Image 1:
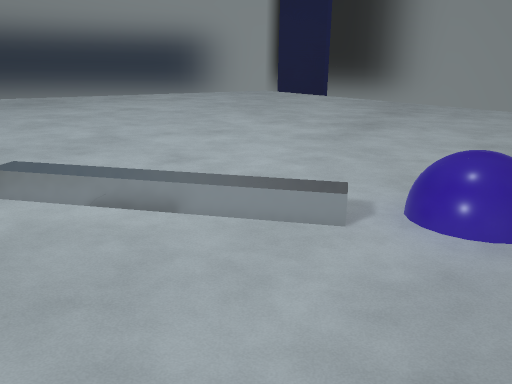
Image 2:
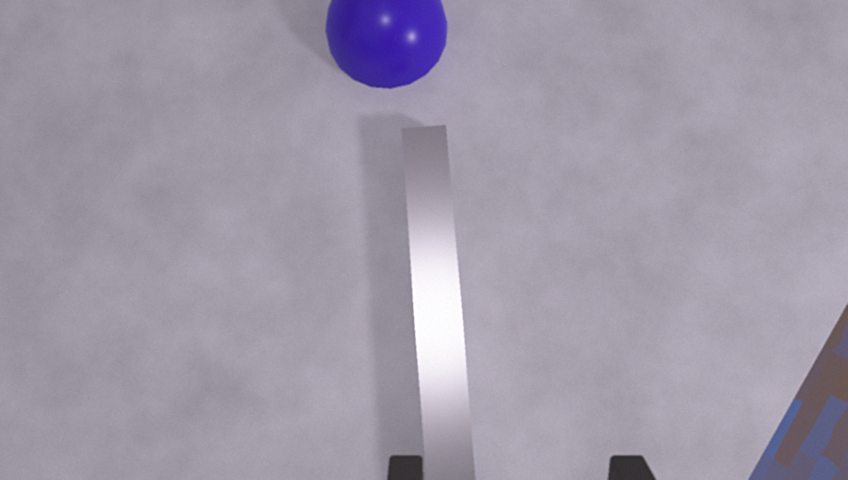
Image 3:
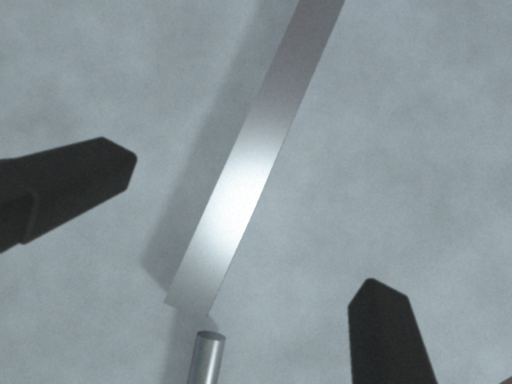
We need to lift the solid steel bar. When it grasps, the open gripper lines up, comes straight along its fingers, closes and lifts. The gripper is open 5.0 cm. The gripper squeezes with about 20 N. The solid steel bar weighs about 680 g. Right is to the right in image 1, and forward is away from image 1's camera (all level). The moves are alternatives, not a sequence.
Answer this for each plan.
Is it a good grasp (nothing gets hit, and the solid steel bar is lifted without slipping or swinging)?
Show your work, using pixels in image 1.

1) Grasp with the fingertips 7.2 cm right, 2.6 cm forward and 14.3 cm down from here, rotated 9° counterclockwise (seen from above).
Open fingertips: (197, 189) and (214, 169)
Their height above the table: 1.1 cm
Way in: a finger hits the solid steel bar at (184, 179).
Answer: No

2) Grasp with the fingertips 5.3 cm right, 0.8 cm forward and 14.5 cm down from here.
Open fingertips: (149, 200) and (187, 178)
Their height above the table: 0.9 cm
Way in: clear.
The fingers overlap it by 1.0 cm from their tips.
Width at the pads: 2.5 cm
Once gripped, the pads press on it head-on.
Weight: about 680 g
Center of mass: (162, 190)
The pads can hold that.
Answer: Yes

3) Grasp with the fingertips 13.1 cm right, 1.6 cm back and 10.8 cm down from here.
Open fingertips: (309, 140) and (323, 126)
Their height above the table: 4.6 cm
Way in: clear.
Between the pads: nothing. They close 3.0 cm short of it.
Answer: No

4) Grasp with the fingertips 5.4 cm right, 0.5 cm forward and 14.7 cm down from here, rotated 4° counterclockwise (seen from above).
Open fingertips: (153, 206) and (185, 183)
Their height above the table: 0.7 cm
Way in: clear.
The fingers overlap it by 1.3 cm from their tips.
Width at the pads: 2.4 cm
Once gripped, the pads press on it head-on.
Weight: about 680 g
Center of mass: (162, 190)
The pads can hold that.
Answer: Yes

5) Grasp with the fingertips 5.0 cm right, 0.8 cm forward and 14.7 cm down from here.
Open fingertips: (144, 204) and (182, 182)
Their height above the table: 0.7 cm
Way in: clear.
The fingers overlap it by 1.2 cm from their tips.
Width at the pads: 2.5 cm
Once gripped, the pads press on it head-on.
Weight: about 680 g
Center of mass: (162, 190)
The pads can hold that.
Answer: Yes

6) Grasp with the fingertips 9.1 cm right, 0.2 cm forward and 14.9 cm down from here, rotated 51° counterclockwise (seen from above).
Open fingertips: (213, 191) and (264, 212)
Their height above the table: 0.5 cm
Way in: a finger hits the solid steel bar at (267, 203).
Answer: No
